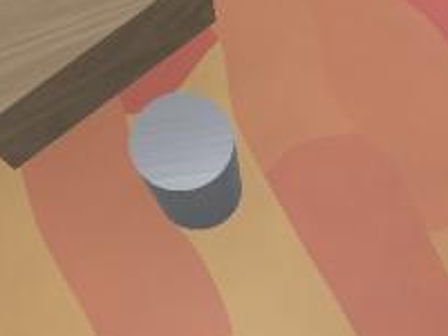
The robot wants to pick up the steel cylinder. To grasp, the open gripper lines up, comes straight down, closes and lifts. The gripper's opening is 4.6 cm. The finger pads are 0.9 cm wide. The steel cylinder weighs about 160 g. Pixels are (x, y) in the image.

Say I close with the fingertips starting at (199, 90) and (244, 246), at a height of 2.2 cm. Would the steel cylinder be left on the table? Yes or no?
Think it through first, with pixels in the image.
Way in: clear.
The fingers overlap it by 1.7 cm from their tips.
Width at the pads: 2.5 cm
Once gripped, the pads press on it about 5° from head-on.
Weight: about 160 g
Center of mass: (191, 167), 0.8 cm horizontally from the middle of where it's gripped
The pads can hold that.
Answer: No
